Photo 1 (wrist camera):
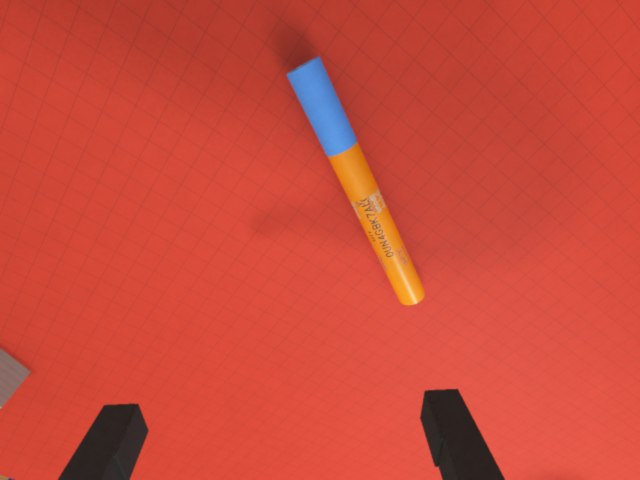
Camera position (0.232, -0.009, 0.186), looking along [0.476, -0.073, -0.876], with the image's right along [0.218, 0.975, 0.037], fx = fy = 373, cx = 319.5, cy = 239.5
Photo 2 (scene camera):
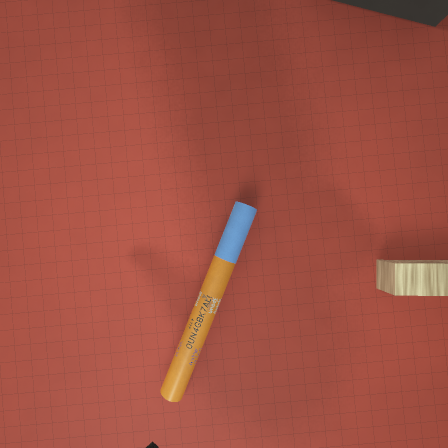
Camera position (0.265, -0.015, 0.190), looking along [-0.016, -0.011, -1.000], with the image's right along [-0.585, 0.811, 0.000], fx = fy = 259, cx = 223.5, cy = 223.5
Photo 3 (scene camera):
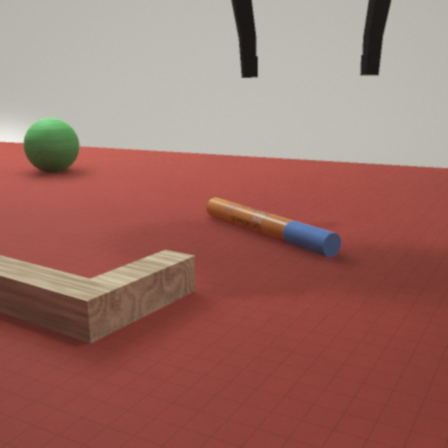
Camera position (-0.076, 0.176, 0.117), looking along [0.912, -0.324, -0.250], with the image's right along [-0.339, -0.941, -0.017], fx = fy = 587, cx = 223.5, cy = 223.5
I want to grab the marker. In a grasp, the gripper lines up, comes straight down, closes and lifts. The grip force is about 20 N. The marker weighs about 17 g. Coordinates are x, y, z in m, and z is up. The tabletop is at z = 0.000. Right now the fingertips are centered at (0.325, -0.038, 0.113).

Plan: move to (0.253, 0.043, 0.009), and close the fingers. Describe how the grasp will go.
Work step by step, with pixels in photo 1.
Open fingertips: (336, 62) and (524, 57)
Their height above the table: 0.009 m
Way in: a finger hits the marker at (314, 79).
Answer: A finger hits the marker on the way in.

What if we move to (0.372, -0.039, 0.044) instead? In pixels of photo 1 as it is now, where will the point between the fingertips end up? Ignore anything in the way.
(311, 351)

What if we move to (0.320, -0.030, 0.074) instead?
(304, 308)

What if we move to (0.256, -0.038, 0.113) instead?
(196, 199)

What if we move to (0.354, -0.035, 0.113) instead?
(312, 463)
